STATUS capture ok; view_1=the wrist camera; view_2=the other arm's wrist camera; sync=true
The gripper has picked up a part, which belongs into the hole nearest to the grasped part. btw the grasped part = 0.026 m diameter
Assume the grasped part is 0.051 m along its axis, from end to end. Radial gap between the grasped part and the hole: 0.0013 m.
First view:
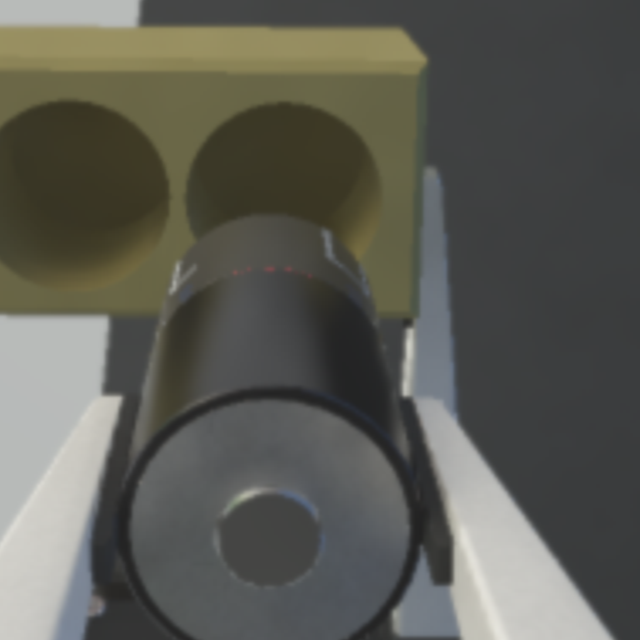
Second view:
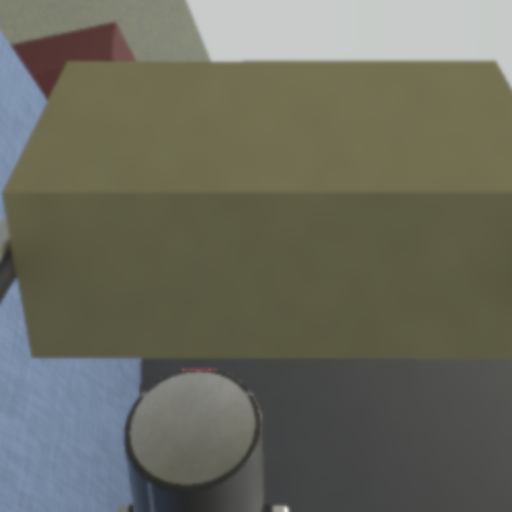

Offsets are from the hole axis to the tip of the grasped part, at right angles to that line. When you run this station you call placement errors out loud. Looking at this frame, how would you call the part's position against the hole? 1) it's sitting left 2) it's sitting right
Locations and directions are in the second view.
2

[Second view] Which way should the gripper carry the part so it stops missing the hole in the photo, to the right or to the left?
It should carry it to the left.

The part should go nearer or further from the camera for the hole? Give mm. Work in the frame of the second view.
Further, 6.8 mm.

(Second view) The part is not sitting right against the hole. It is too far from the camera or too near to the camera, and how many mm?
Too near to the camera, by 6.8 mm.
